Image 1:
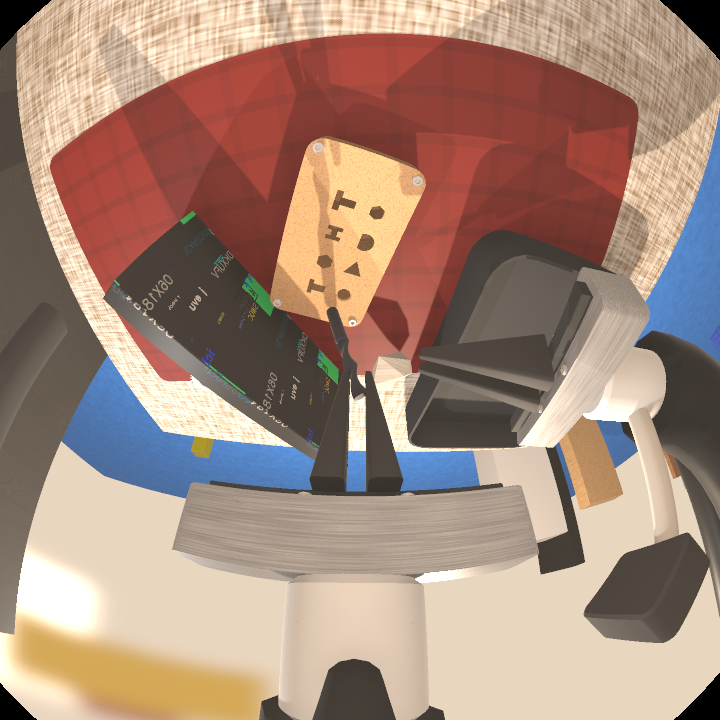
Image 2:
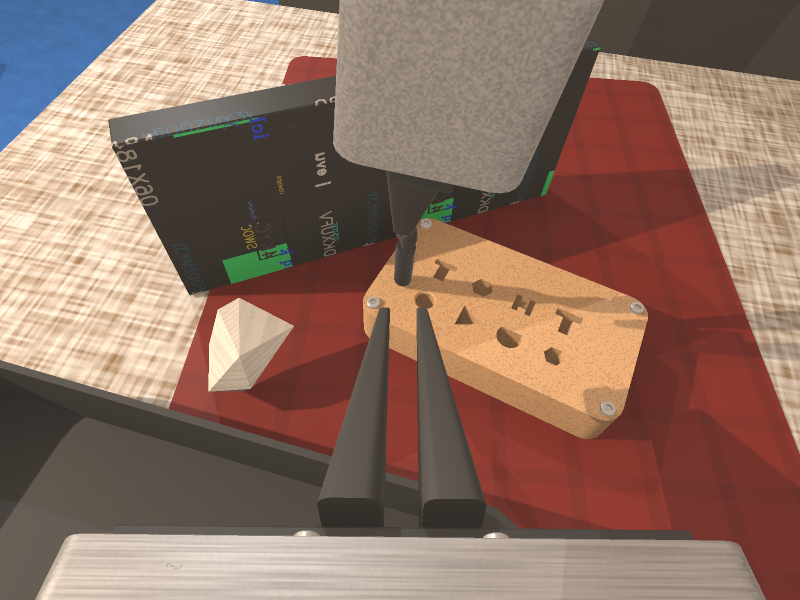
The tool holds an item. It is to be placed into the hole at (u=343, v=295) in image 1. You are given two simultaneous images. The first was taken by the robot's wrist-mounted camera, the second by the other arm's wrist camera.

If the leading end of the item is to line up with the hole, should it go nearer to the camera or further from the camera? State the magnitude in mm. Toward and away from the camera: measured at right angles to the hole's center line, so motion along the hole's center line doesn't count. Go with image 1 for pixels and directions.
11.8 mm nearer
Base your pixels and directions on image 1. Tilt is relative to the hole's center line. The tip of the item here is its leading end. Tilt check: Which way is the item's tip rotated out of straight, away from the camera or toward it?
The tip is rotated 4° away from the camera.
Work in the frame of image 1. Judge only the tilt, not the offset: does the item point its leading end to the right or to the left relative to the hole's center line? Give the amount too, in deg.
15 degrees left
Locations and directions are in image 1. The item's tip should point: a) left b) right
b
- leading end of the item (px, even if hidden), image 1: [331, 311]
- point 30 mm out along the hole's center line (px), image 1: [341, 325]
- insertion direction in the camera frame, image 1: [0.01, -0.74, 0.67]
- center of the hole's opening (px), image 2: [425, 299]
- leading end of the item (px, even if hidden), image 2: [402, 278]
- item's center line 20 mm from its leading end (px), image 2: [404, 259]
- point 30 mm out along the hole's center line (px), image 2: [431, 254]
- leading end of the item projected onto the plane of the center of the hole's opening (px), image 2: [402, 282]
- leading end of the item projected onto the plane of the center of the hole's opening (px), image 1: [332, 309]
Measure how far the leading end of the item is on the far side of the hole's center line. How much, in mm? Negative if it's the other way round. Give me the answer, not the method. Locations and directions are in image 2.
8.2
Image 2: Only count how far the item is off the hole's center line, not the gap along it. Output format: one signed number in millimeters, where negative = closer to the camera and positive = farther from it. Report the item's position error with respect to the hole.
8.2
